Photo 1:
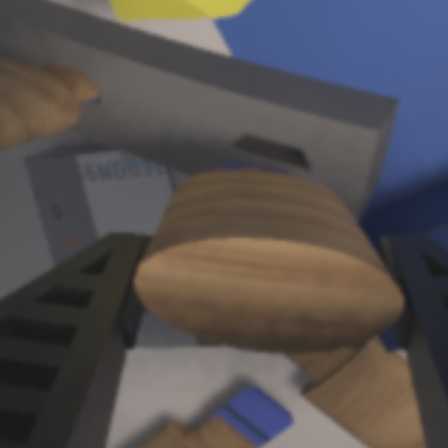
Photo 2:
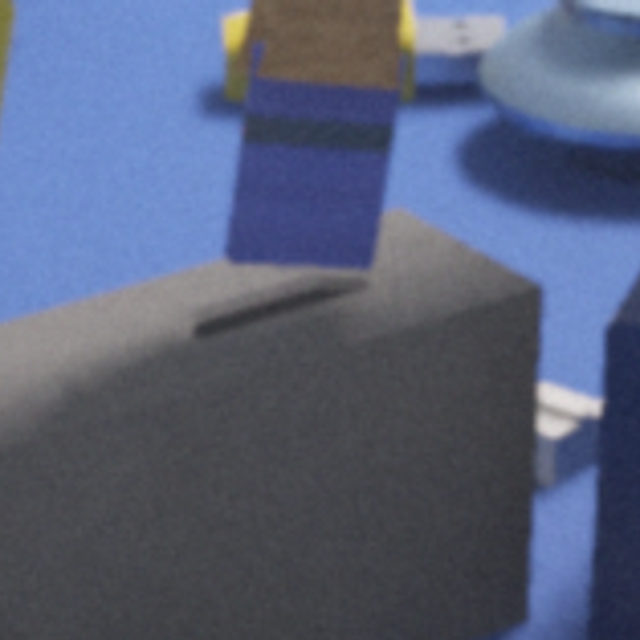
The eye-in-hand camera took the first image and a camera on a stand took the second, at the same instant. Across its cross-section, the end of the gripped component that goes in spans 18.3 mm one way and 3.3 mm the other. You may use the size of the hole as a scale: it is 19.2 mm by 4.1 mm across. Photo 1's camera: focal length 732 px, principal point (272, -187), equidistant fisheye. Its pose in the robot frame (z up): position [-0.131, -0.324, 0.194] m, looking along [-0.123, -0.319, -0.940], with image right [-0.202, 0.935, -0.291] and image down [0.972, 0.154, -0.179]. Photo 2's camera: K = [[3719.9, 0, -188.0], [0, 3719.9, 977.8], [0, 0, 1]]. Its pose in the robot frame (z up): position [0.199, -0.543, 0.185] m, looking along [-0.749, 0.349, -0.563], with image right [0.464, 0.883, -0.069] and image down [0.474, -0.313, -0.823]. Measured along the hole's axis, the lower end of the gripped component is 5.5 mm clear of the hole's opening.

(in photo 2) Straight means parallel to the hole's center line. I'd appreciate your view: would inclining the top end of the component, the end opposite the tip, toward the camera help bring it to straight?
Yes

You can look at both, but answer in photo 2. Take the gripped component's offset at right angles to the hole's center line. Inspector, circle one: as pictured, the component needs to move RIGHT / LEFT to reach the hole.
Left

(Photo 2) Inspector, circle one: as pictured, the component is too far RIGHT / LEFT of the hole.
Right

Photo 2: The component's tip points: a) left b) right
a

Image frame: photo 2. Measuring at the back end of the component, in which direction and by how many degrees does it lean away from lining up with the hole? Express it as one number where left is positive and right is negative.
-8°

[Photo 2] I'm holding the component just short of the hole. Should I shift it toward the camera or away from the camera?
I should shift it away from the camera.

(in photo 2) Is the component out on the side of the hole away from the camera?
No
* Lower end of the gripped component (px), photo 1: (256, 173)
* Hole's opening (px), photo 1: (269, 151)
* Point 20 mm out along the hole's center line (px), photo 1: (240, 175)
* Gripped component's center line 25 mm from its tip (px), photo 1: (259, 197)
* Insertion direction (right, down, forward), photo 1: [0.29, 0.18, 0.94]
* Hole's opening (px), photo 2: (268, 302)
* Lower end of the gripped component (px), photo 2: (289, 264)
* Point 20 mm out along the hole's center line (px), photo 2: (268, 101)
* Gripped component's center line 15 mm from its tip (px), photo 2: (314, 100)
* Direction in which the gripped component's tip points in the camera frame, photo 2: [-0.11, 0.95, 0.29]
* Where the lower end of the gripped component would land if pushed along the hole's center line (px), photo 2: (289, 319)
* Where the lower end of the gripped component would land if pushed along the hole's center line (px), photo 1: (264, 167)
